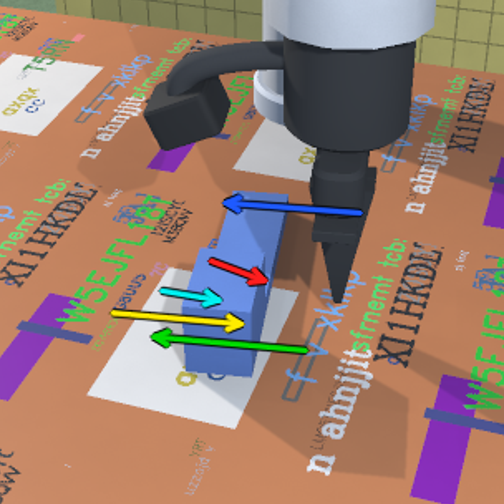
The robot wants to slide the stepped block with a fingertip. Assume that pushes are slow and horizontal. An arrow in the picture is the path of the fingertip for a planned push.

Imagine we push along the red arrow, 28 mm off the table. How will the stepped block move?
It slides along with almost no turn.
